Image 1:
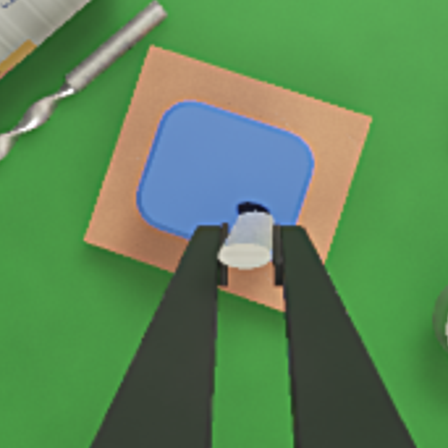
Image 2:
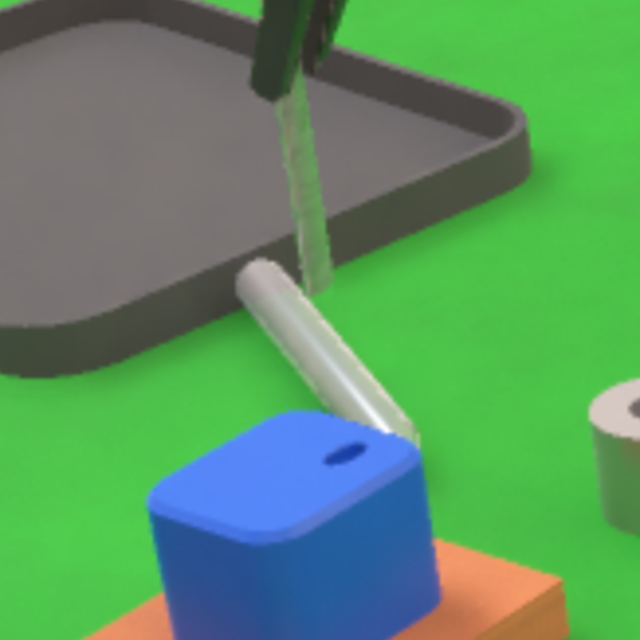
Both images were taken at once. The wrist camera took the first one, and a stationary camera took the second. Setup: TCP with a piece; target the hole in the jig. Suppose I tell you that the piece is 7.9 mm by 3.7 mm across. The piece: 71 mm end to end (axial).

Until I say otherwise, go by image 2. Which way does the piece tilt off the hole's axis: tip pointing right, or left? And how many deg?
0 degrees
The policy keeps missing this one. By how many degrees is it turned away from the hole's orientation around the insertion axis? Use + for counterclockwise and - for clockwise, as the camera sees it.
19°
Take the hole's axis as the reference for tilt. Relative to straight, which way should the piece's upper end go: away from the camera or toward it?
Its upper end should go away from the camera.
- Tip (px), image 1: (255,219)
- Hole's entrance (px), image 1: (253,213)
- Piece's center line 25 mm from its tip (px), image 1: (252,229)
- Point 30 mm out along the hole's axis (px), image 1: (254,218)
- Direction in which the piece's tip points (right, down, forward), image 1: [0.11, 0.06, 0.99]
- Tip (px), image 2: (319,285)
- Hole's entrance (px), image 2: (345,453)
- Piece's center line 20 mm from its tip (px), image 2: (302,175)
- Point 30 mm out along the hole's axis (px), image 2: (319,293)
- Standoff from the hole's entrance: 31.3 mm
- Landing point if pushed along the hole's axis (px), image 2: (346,452)
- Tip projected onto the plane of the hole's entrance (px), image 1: (254,213)
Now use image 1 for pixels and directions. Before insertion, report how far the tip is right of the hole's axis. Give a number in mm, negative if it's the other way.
0.2
